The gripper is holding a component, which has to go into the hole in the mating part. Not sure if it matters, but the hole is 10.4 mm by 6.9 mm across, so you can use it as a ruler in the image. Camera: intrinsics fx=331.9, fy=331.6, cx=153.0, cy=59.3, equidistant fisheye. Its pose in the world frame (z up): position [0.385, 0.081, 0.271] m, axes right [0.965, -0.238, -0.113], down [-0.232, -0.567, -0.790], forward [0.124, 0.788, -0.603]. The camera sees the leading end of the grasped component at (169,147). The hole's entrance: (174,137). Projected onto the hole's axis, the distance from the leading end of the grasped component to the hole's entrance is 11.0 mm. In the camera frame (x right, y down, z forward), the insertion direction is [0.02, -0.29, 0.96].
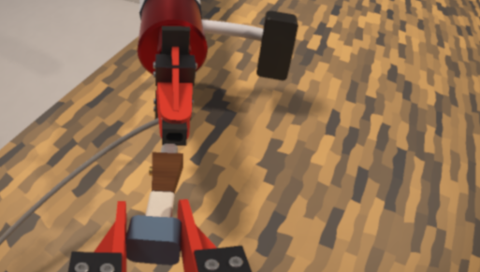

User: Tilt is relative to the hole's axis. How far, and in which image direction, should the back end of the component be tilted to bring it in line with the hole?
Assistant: 6° to the right

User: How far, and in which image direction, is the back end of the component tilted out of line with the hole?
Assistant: 6° to the left

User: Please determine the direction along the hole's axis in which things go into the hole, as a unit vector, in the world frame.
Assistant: [0.21, 0.91, -0.35]

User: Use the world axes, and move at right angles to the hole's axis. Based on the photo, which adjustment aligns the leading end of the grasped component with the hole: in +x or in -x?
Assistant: +x

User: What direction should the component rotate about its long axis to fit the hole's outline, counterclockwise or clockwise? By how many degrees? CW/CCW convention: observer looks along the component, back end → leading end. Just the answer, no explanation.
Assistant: 2° clockwise

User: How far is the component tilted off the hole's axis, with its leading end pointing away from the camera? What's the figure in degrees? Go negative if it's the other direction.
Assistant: -1

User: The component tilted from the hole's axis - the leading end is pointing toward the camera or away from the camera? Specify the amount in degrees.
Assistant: 1° toward

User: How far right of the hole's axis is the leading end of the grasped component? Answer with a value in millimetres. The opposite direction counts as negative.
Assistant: -3.0

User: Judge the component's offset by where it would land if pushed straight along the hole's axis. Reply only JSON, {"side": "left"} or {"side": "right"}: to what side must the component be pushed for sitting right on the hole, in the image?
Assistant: {"side": "right"}

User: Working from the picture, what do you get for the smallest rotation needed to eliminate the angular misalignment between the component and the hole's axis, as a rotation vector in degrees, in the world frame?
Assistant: [0, 2, 6]

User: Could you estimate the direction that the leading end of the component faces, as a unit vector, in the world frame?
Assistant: [0.31, 0.89, -0.33]

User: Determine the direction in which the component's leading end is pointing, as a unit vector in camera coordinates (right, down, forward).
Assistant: [0.13, -0.31, 0.94]

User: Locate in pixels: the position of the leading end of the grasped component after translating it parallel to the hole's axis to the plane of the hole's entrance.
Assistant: (169,137)

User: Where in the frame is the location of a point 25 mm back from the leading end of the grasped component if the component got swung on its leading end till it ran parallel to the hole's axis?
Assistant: (170,172)
